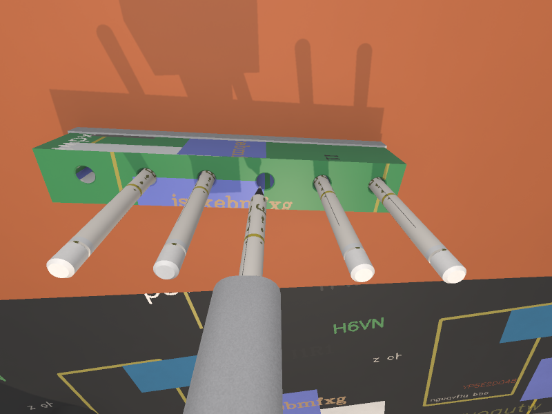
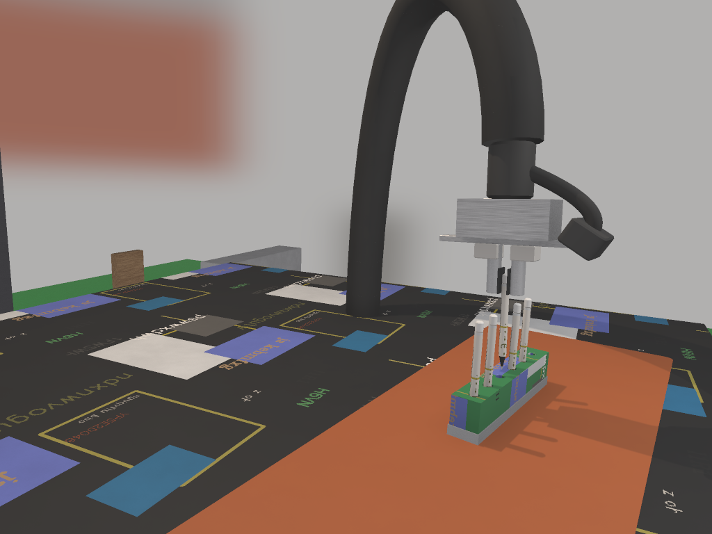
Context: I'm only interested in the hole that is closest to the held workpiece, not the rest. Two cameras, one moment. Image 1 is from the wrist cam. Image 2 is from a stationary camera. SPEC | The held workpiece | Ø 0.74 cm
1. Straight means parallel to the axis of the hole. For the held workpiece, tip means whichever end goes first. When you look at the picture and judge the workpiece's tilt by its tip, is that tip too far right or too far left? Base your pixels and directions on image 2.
The tip is too far right.
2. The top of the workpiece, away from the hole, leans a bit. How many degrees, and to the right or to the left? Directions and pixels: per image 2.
2° to the left
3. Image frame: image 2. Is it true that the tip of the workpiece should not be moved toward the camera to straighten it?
Yes
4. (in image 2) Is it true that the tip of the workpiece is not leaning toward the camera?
No
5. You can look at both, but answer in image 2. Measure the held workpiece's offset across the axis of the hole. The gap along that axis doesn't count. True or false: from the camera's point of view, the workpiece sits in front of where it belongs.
False
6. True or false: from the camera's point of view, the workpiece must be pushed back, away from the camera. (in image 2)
False
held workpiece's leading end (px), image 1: [260, 186]
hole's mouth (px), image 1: [265, 181]
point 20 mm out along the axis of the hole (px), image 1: [265, 199]
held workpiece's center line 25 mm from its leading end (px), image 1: [257, 214]
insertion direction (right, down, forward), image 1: [-0.04, -0.49, 0.87]
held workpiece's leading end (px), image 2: [501, 369]
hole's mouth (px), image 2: [500, 376]
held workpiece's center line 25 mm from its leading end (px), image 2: [502, 344]
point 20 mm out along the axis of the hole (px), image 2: [501, 357]
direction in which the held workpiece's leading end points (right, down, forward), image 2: [-0.01, 0.99, 0.12]
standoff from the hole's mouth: 6.5 mm
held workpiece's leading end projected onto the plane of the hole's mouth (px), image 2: [501, 375]
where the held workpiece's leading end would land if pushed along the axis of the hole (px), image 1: [260, 181]
